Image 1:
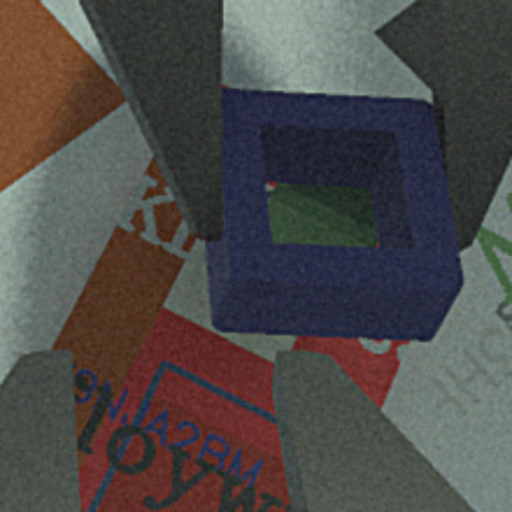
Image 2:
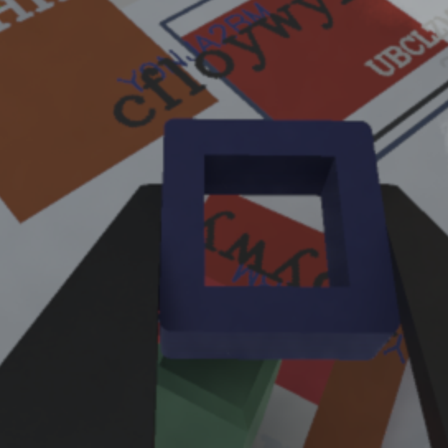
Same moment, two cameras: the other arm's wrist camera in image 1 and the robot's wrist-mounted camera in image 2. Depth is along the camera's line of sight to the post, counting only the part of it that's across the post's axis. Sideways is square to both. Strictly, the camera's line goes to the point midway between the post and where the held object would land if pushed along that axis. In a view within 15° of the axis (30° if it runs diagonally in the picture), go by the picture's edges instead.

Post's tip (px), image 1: (346, 172)
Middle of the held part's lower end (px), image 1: (312, 241)
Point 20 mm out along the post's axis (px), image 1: (375, 119)
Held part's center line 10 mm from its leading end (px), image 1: (326, 206)
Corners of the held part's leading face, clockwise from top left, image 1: (196, 145), (405, 156), (436, 343), (211, 333)
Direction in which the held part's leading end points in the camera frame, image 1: [-0.08, 0.61, 0.78]
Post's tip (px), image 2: (219, 346)
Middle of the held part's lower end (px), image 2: (263, 253)
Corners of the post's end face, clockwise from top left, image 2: (198, 289), (278, 328), (242, 409), (158, 365)
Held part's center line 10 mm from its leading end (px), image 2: (269, 231)
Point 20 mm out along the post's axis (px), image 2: (230, 286)
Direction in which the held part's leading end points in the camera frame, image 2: [-0.02, 0.57, 0.82]
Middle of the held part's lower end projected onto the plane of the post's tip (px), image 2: (260, 268)
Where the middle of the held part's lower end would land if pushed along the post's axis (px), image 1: (306, 252)
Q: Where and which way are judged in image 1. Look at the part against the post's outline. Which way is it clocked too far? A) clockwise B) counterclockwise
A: B
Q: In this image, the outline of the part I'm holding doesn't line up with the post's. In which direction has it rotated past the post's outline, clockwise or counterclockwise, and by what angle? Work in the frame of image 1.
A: Counterclockwise, 27°.
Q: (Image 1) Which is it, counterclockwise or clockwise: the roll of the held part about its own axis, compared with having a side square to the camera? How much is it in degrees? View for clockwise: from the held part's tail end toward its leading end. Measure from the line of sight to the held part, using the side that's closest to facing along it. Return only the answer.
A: Counterclockwise, 25°
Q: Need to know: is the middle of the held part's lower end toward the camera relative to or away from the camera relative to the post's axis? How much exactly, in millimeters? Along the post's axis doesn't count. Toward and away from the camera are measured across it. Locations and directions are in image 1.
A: Toward, 16.3 mm
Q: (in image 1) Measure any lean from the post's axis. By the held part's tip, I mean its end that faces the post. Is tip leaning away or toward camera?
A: toward
